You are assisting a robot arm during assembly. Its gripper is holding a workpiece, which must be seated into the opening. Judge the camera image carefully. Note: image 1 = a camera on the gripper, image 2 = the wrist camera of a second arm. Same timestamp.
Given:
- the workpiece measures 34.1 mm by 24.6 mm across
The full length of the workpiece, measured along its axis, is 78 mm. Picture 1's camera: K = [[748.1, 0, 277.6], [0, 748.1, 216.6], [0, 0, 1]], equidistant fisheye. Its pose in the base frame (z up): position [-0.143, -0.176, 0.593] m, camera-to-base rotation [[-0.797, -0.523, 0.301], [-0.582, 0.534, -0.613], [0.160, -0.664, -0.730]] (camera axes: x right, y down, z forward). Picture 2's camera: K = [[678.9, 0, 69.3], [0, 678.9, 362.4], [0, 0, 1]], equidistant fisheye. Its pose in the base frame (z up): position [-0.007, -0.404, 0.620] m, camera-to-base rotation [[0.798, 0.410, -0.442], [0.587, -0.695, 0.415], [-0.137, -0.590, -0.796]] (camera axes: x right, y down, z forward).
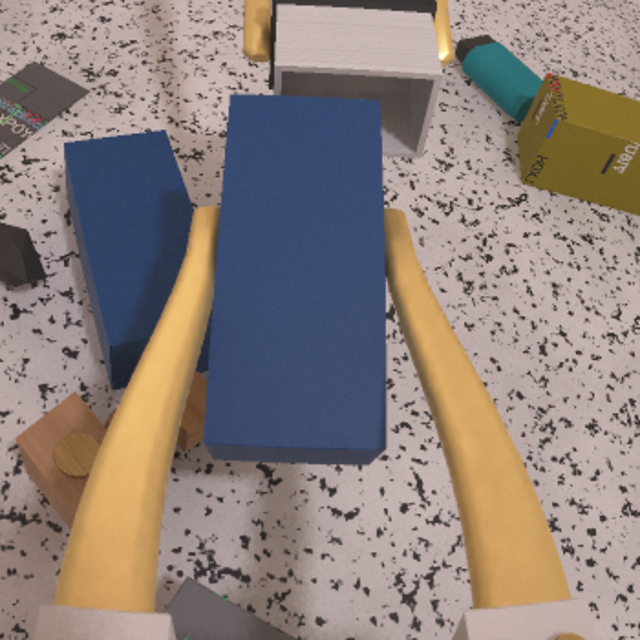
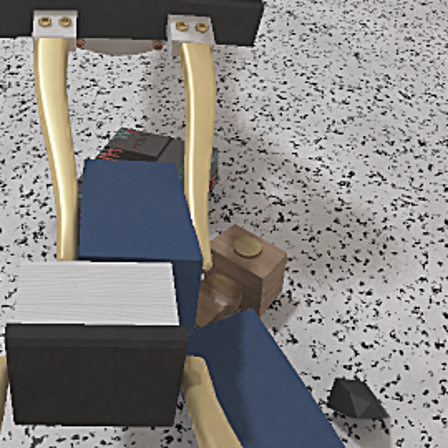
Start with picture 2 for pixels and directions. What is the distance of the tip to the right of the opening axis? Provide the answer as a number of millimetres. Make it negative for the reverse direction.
12.1
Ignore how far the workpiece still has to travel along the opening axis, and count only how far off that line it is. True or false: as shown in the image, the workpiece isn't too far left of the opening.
True
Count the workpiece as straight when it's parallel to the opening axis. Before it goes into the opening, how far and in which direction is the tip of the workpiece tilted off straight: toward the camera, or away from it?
11° toward the camera
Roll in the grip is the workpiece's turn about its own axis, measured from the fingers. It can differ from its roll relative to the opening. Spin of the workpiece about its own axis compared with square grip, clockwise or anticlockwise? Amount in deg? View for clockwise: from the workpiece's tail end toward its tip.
0 degrees
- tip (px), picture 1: [303, 125]
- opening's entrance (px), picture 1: [353, 114]
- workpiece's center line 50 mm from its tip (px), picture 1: [297, 325]
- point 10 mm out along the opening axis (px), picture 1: [354, 144]
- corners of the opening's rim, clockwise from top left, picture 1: [281, 71], [434, 79], [415, 153], [278, 147]
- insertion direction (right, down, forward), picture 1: [0.03, -0.80, 0.60]
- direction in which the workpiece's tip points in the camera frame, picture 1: [0.04, -0.90, 0.43]
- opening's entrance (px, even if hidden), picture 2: [95, 303]
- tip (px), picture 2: [138, 296]
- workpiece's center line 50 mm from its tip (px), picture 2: [131, 221]
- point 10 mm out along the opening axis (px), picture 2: [95, 279]
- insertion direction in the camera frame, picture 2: [-0.03, 0.74, -0.67]
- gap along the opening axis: 3.9 mm
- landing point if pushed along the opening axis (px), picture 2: [139, 305]
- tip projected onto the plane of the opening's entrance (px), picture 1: [303, 113]
